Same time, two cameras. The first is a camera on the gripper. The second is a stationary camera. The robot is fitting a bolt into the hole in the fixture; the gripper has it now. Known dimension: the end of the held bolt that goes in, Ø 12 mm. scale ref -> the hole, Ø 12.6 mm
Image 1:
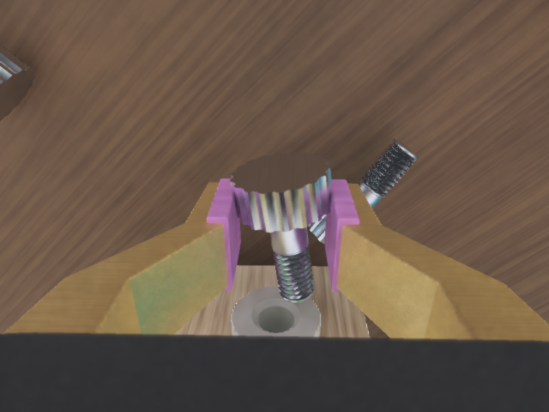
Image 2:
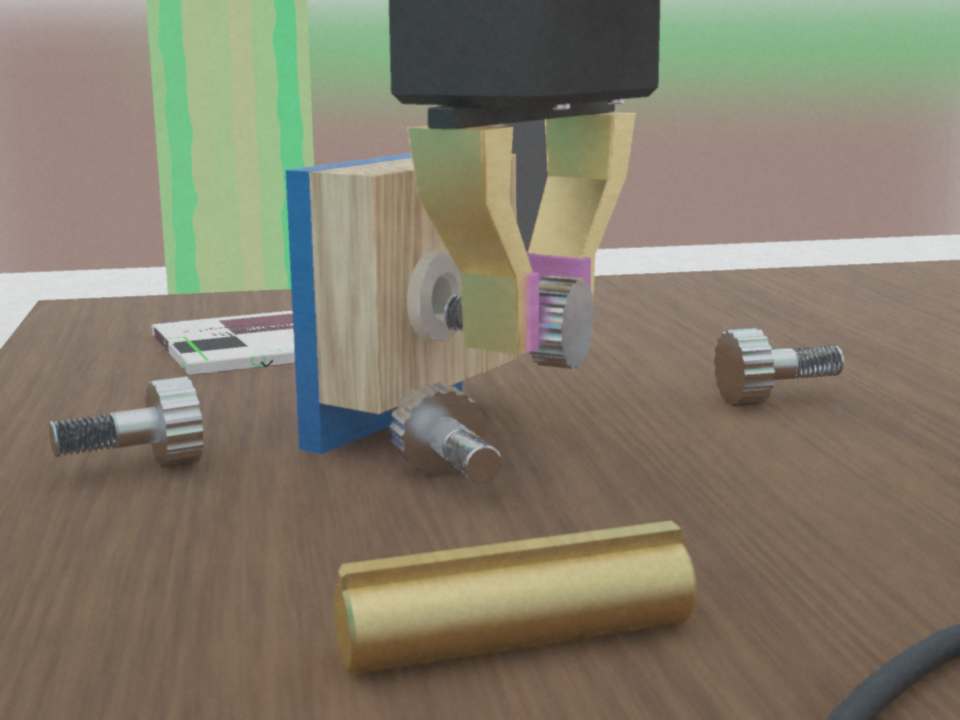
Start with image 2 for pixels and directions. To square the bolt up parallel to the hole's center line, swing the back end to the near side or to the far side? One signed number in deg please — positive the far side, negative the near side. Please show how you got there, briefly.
Tip at [451, 312]
30 mm back along its center line: [535, 319]
If it were straight, that would be at [529, 322]
The difference has a component of 6.3 px to the far side
At about 1.59 px/mm, that's 6.3 / 1.59 = 4.0 mm
Its back end leans asin(4.0 / 30) = 8° that way, so its tip points to the near side
Final answer: -8

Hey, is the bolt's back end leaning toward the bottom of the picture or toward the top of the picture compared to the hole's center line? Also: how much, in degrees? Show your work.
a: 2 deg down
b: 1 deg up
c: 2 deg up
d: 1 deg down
Tip at [451, 312]
30 mm back along its center line: [535, 319]
If it were straight, that would be at [529, 322]
The difference has a component of 3.1 px toward the top of the picture
At about 3.14 px/mm, that's 3.1 / 3.14 = 1.0 mm
Its back end leans asin(1.0 / 30) = 2° that way, so its tip points toward the bottom of the picture
Final answer: c

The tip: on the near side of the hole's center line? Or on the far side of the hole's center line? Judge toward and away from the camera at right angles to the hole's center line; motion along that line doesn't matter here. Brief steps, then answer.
Image 2: tip at [451, 312], hole at [445, 296]
Image 1: tip at [297, 291], hole at [275, 314]
Let g be the gap along the axis, d the offset away from image 2's camera, and s the offset downward in image 2
s ≈ 5.0 mm
In image 2 it looks 2.6 mm out along the axis: 0.83 g + 0.56 d = 2.6
In image 1 it looks 7.1 mm across the axis (right is positive): -0.97 d + 0.26 s = 7.1
Solving: g = 7.2 mm, d = -6.0 mm
Final answer: Near side
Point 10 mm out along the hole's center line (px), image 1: [275, 291]
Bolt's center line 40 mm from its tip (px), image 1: [281, 185]
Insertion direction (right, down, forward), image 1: [0.00, 0.88, 0.47]
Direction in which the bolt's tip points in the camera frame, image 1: [0.14, 0.87, 0.47]
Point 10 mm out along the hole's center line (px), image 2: [470, 299]
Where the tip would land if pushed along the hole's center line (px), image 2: [433, 310]
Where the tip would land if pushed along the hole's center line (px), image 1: [296, 307]
